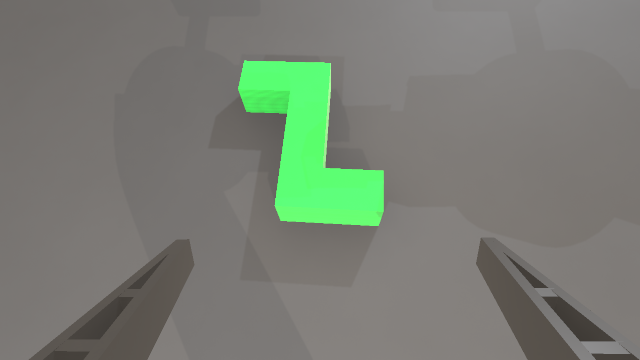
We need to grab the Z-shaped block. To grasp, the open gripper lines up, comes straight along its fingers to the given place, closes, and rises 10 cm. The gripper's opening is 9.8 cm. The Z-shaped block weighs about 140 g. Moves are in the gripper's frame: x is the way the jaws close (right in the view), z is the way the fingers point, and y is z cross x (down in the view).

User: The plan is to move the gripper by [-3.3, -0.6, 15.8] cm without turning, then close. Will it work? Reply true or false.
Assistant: true
